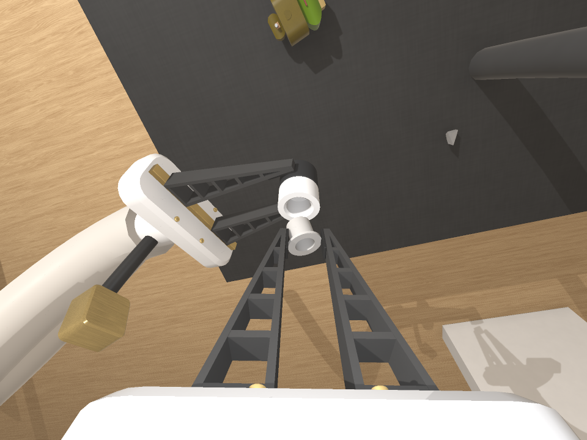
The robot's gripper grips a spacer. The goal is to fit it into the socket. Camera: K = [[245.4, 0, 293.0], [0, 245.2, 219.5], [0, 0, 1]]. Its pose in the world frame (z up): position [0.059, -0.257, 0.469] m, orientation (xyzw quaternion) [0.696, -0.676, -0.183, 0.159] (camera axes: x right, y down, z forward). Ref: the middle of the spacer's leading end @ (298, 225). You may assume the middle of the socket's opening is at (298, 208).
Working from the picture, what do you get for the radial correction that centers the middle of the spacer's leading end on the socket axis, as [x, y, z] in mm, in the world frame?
[8.8, -0.3, 3.2]
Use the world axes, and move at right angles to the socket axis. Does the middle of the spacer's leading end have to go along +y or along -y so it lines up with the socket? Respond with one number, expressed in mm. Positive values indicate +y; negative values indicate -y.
-0.3
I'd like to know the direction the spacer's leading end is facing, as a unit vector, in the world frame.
[0.29, 0.28, -0.91]
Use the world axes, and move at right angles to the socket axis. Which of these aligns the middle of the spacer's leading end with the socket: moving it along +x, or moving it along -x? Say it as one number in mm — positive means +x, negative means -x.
8.8
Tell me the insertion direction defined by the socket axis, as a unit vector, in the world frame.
[0.34, 0.03, -0.94]
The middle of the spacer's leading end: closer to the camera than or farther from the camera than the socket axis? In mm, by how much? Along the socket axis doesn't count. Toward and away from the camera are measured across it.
farther, 9.3 mm
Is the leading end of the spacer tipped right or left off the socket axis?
left
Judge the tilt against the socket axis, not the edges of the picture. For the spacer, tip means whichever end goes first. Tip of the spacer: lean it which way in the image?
Right
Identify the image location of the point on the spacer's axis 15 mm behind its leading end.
(303, 239)
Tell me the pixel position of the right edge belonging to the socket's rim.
(311, 208)
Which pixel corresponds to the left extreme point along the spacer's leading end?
(286, 227)
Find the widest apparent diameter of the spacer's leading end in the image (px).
24 px
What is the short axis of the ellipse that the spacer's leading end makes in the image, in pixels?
16 px
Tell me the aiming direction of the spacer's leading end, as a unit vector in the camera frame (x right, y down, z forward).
[-0.24, -0.70, 0.67]
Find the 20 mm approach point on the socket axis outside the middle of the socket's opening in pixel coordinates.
(298, 228)
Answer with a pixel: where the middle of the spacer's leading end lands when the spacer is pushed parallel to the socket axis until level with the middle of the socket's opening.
(298, 216)
